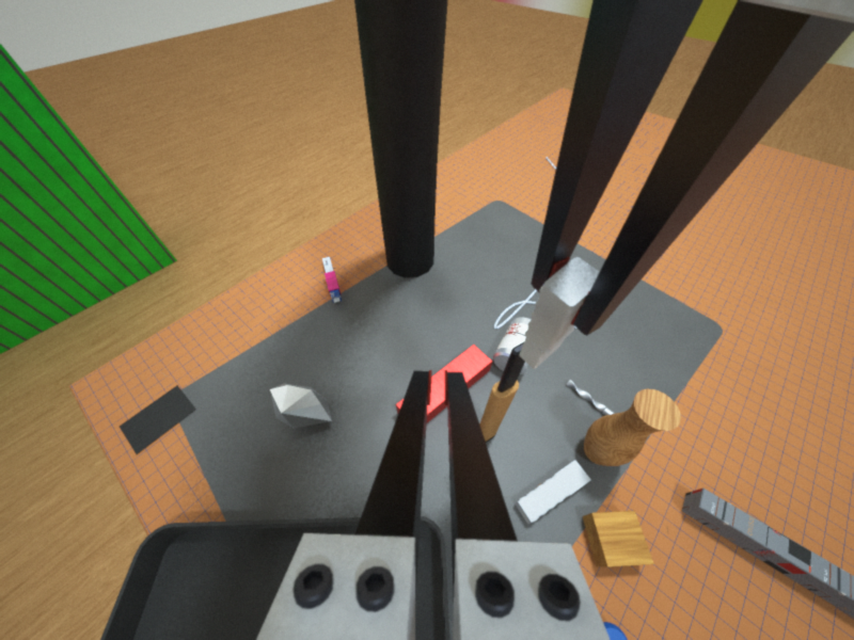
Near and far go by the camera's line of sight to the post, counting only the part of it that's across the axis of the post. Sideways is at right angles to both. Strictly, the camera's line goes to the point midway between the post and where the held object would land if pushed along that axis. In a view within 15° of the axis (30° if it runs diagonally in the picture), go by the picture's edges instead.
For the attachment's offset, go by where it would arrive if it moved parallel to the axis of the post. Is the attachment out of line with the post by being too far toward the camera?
Yes
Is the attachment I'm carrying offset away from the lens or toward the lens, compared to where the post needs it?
It's offset toward the lens.
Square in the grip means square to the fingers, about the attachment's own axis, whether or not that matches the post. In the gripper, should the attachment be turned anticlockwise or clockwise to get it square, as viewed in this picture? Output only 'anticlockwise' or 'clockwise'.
clockwise
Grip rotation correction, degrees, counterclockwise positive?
-7°
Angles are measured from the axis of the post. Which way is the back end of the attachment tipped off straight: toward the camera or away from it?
The back end is tipped toward the camera.
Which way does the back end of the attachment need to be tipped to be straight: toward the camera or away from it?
The back end needs to be tipped away from the camera.
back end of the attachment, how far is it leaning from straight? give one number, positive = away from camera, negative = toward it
-12°
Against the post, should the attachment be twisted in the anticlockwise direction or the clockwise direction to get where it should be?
clockwise
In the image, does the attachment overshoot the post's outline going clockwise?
No.
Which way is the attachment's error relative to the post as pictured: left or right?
Right
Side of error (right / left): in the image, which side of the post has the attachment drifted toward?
Right
